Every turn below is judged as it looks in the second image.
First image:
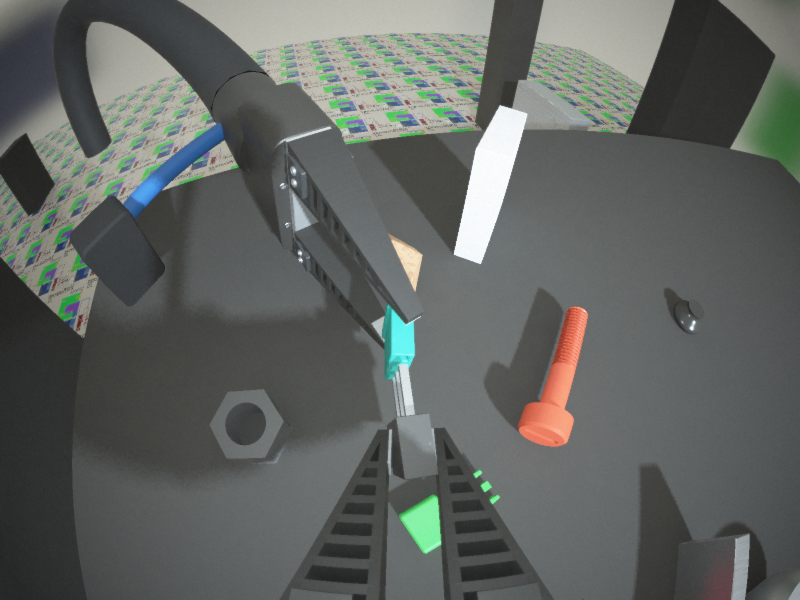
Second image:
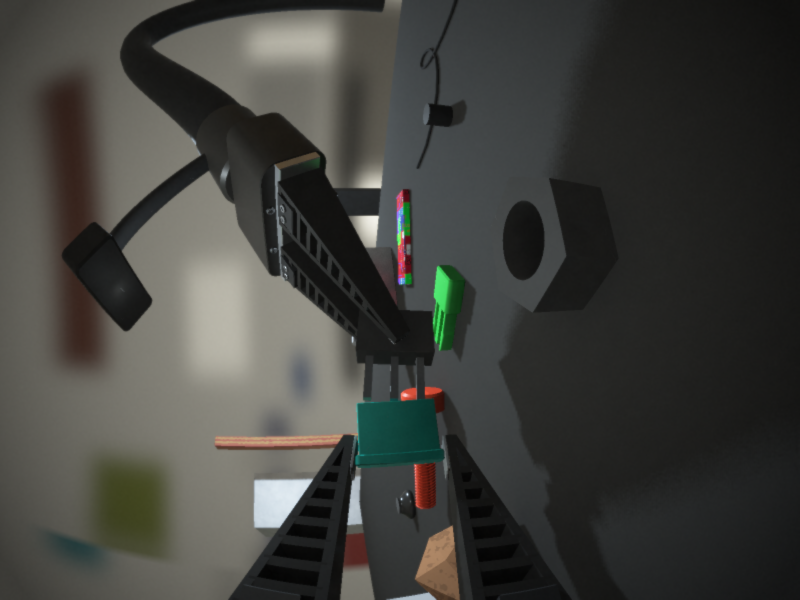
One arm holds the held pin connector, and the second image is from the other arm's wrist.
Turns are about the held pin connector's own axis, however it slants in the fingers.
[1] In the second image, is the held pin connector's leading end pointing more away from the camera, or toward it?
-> Toward

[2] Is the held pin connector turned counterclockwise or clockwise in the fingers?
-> Counterclockwise
